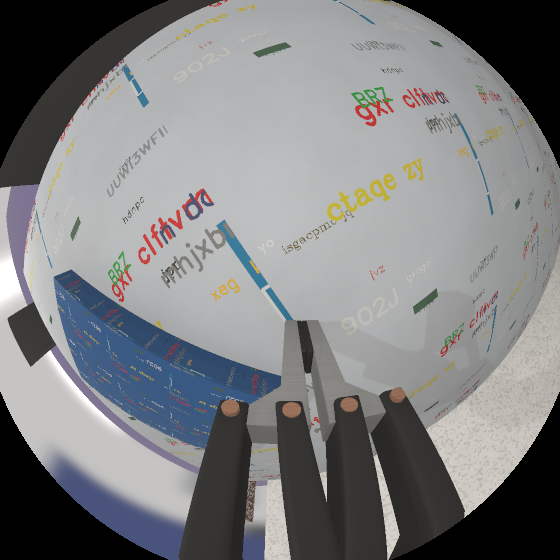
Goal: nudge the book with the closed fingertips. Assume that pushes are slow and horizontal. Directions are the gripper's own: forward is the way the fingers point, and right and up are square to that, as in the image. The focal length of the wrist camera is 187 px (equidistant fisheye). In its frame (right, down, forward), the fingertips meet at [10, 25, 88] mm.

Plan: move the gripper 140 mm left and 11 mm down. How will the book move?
It slides, and turns counterclockwise by about 15° (seen from above).

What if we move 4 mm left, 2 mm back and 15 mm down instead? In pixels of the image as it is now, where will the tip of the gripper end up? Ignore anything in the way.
[291, 358]

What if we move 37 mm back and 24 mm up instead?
[320, 333]

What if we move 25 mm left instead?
[248, 331]
